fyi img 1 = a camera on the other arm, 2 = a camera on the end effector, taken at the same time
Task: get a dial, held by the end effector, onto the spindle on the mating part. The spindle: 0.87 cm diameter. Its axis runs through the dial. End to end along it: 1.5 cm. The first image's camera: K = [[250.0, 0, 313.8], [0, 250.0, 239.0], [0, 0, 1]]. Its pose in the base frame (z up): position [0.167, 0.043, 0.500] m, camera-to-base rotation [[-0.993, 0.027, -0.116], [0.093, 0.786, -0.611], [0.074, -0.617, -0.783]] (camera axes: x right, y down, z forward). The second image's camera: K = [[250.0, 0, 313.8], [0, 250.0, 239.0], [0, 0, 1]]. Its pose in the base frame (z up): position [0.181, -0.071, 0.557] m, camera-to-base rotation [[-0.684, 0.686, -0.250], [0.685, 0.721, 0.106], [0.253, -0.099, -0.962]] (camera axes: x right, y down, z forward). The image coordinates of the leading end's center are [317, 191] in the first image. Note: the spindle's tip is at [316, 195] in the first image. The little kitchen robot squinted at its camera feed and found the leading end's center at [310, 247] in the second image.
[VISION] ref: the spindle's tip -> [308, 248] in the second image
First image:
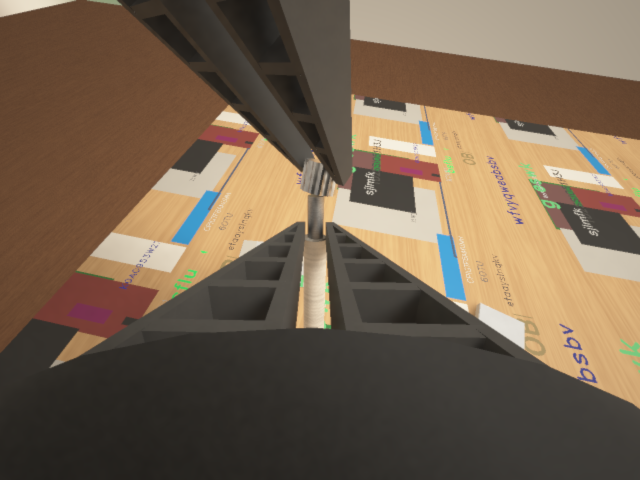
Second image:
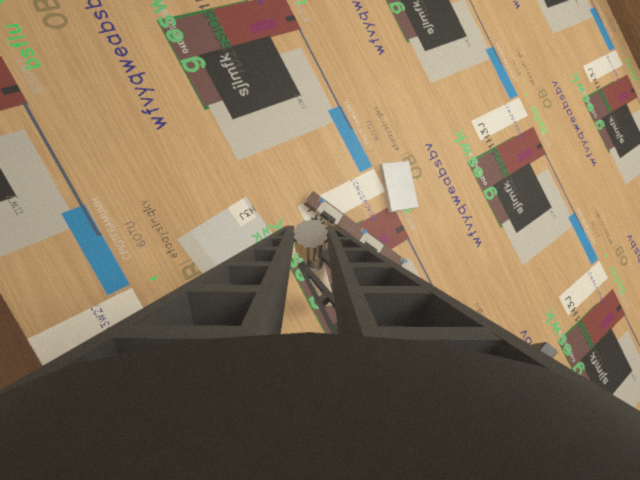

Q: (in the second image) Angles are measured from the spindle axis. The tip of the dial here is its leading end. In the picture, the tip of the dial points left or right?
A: left
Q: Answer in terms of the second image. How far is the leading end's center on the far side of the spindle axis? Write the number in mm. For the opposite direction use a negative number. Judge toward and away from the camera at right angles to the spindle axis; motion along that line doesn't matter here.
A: -1.0
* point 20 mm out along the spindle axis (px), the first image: [316, 154]
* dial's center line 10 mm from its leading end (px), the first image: [321, 171]
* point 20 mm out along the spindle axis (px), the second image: [302, 231]
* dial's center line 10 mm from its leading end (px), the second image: [310, 237]
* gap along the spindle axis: 2.4 mm
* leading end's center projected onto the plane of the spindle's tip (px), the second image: [311, 248]
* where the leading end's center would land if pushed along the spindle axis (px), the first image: [317, 196]
